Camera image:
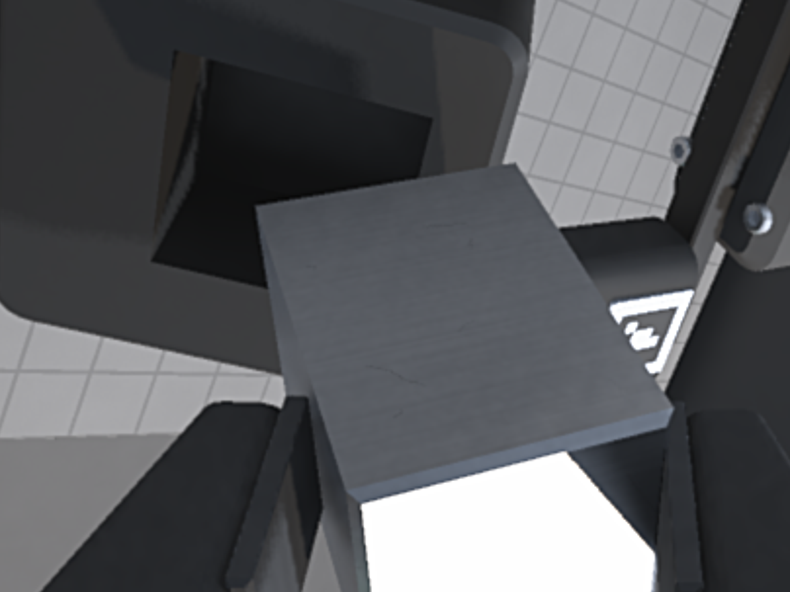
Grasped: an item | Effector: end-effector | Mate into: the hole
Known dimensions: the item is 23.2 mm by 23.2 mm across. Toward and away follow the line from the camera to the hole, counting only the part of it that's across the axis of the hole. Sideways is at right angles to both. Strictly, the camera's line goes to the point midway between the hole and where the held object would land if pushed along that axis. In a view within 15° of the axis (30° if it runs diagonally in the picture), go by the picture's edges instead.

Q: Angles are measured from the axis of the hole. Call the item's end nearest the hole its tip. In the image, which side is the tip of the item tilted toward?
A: Left

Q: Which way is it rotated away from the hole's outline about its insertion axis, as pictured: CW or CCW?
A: CCW

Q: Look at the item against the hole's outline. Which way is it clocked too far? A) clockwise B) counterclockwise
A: B

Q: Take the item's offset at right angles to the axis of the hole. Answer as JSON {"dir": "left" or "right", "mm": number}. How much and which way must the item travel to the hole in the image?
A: {"dir": "left", "mm": 13}

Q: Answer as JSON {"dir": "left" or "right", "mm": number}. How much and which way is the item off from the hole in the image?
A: {"dir": "right", "mm": 13}
